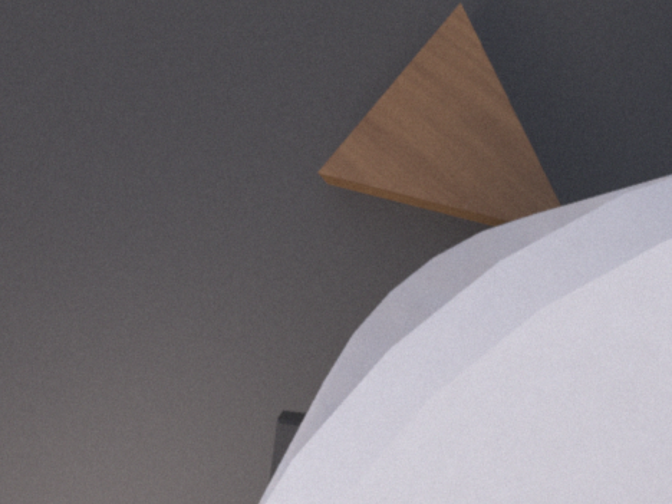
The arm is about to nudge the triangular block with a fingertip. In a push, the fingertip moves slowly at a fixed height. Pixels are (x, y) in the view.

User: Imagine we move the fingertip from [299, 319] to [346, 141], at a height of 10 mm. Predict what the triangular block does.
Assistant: It slides, and turns clockwise by about 30° (seen from above).

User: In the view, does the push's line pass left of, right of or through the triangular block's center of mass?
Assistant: Left of it

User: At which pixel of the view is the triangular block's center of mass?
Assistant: [447, 145]

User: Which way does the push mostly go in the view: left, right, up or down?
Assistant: up
